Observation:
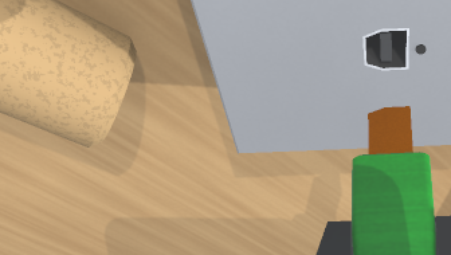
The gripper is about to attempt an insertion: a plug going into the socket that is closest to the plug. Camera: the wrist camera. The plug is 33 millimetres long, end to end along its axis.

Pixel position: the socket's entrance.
(386, 50)
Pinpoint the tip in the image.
(389, 123)
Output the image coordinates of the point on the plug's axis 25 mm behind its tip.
(394, 238)
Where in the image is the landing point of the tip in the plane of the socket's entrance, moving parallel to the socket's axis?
(386, 45)
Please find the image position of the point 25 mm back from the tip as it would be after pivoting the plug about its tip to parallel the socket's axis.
(394, 238)
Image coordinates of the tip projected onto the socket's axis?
(389, 127)
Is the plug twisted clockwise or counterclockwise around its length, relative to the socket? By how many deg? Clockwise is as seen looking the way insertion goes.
Counterclockwise, 1°
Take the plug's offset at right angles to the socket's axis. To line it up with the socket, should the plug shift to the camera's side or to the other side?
the other side
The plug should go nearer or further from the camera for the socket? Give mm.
Further, 1.1 mm.
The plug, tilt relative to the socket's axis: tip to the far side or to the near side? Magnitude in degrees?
0°
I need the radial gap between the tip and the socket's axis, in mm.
1.1 mm
